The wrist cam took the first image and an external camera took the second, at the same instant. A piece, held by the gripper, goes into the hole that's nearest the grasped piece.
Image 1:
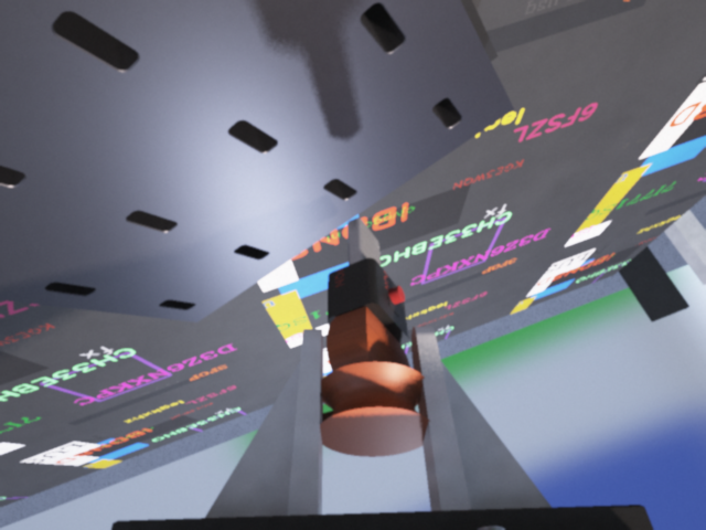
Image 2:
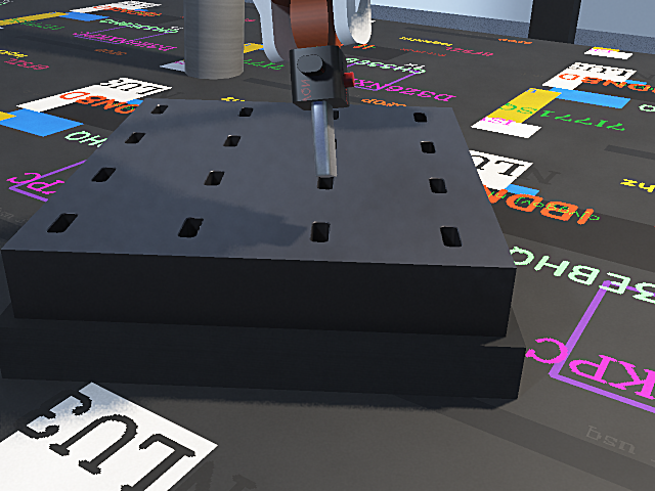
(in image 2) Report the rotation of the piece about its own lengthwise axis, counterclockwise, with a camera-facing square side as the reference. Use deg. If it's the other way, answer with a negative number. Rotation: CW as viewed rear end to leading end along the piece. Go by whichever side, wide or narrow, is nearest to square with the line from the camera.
-9
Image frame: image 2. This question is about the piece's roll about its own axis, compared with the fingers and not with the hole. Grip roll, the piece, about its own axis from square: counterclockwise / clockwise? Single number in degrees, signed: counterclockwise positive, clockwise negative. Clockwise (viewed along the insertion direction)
+29
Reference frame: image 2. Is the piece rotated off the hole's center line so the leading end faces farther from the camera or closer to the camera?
closer
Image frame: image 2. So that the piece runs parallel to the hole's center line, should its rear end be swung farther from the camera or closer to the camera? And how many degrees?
24 degrees closer
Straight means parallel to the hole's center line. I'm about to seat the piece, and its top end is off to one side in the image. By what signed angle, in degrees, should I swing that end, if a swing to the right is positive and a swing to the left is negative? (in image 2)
5°
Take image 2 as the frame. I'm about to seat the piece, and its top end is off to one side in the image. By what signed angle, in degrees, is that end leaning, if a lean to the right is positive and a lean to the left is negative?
-5°
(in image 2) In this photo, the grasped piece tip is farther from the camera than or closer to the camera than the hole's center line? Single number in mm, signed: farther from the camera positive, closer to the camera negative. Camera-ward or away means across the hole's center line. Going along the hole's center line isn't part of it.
+0.6
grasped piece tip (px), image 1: (363, 232)
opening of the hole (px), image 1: (340, 189)
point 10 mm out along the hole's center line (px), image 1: (352, 216)
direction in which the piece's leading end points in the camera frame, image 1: [-0.03, -0.75, 0.66]
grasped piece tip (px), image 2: (326, 176)
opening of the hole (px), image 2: (320, 231)
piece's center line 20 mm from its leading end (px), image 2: (321, 105)
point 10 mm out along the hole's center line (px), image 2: (320, 200)
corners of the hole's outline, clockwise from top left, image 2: (312, 221), (329, 222), (328, 242), (310, 241)
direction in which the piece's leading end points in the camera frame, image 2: [0.07, 1.00, 0.05]
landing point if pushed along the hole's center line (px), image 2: (325, 230)
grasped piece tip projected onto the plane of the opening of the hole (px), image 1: (343, 186)
